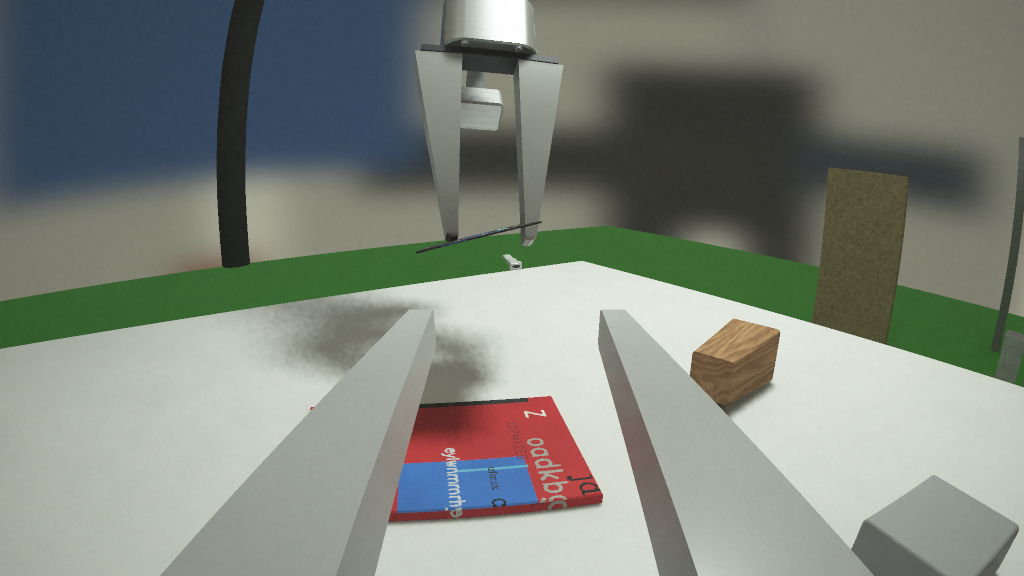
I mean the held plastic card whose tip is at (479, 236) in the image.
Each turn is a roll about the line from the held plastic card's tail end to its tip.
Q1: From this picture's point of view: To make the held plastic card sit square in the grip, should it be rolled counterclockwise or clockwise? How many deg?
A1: Clockwise, 16°
